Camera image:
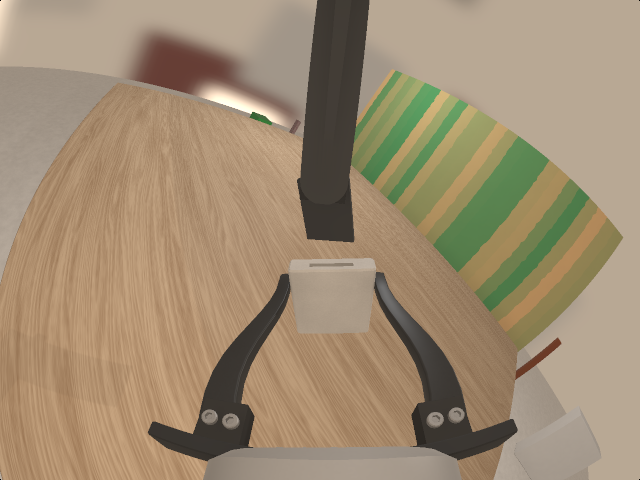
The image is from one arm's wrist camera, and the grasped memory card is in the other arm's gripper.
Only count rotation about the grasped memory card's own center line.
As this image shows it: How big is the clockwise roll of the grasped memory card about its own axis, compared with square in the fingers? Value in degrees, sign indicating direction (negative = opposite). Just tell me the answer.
+18
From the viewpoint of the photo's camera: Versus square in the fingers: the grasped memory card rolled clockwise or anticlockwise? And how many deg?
Clockwise, 18°
